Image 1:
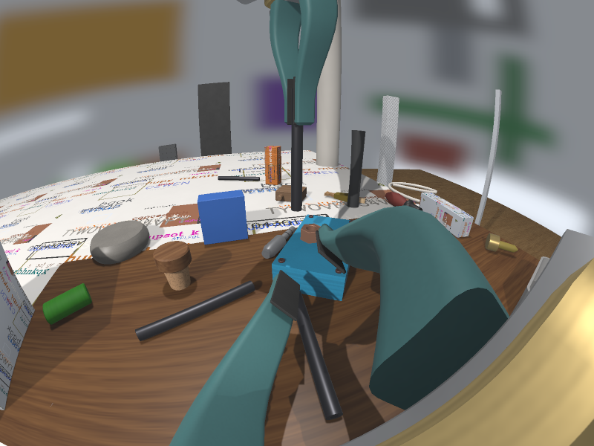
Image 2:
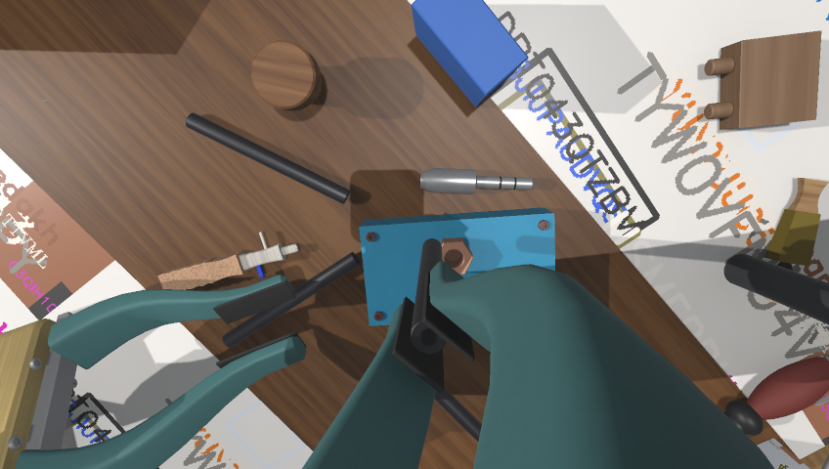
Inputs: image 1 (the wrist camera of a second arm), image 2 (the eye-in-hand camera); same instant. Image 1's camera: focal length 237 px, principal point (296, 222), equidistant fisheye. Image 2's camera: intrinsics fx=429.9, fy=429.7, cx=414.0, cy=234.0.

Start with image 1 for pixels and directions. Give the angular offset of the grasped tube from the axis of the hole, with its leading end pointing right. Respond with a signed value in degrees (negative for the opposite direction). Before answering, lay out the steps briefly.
Leading end at (296, 209)
50 mm back along its center line: (297, 145)
If it were straight, that would be at (297, 145)
The difference has a component of 0.0 px left
At about 1.39 px/mm, that's 0.0 / 1.39 = 0.0 mm
Its rear end leans asin(0.0 / 50) = 0° that way
So: 0

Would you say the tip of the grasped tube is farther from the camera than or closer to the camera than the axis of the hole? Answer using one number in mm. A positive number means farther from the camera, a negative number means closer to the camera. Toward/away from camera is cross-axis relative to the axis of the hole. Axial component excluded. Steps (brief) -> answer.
Image 1: leading end at (296, 209), hole at (311, 227)
Image 2: leading end at (432, 247), hole at (454, 258)
Let g be the gap along the axis, d the offset away from image 1's camera, and s the offset to the right in image 1
s ≈ -12.4 mm
In image 1 it looks 13.7 mm out along the axis: 0.9 g + 0.44 d + 0.02 s = 13.7
In image 2 it looks -8.5 mm across the axis (right is positive): 0.99 d + 0.16 s = -8.5
Solving: g = 18.7 mm, d = -6.6 mm
So: -6.6

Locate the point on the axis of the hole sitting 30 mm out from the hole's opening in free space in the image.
(312, 193)

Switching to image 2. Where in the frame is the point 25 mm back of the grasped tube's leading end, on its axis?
(431, 262)

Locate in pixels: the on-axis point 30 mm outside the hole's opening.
(457, 276)

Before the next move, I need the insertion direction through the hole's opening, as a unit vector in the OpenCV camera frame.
[0.05, -0.19, 0.98]

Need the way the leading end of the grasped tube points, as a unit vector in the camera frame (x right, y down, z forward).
[0.05, -0.19, 0.98]

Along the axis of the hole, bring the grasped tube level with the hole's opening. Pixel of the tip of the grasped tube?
(432, 239)

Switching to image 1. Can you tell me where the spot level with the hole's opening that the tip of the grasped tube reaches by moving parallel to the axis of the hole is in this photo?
(296, 230)
